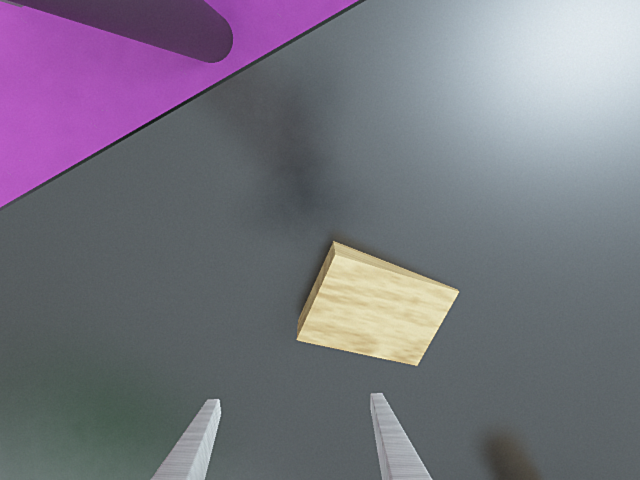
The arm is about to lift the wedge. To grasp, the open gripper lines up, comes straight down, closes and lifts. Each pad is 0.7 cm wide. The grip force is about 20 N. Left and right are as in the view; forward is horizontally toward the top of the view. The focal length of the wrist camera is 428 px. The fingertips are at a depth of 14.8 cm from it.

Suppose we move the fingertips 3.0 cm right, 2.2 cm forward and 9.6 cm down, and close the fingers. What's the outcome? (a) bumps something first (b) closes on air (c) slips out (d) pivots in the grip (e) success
c

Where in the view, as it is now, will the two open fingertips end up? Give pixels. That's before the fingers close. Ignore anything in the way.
(308, 249) and (404, 246)

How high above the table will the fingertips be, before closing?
1.2 cm
